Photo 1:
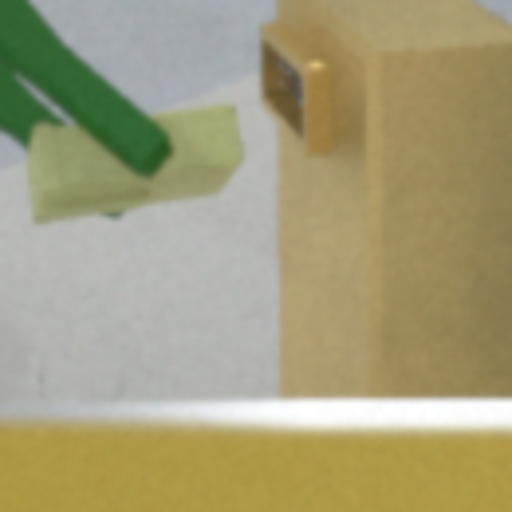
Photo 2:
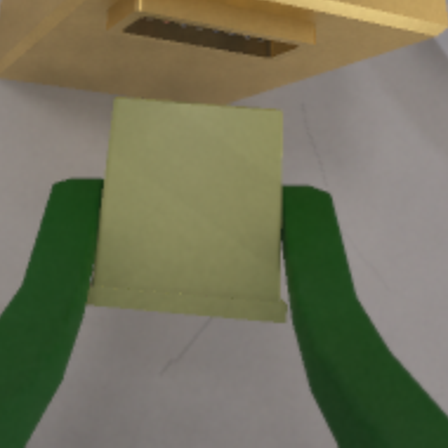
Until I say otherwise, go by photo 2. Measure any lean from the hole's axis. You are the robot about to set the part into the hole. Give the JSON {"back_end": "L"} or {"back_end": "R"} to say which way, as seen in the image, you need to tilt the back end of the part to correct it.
{"back_end": "R"}

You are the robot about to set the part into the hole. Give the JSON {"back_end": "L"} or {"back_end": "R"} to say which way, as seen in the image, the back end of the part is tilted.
{"back_end": "L"}

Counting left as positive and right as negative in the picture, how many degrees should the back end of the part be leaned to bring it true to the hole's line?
-2.0°

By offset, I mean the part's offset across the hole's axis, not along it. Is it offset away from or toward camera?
Away

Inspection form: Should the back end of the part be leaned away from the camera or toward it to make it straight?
The back end should be leaned 2.7° toward the camera.

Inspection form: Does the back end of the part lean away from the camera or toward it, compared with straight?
The back end leans 2.7° away from the camera.

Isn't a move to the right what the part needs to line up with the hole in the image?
Yes

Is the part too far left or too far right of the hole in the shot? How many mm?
Left, 1.6 mm

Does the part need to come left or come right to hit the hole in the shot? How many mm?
Right, 1.6 mm
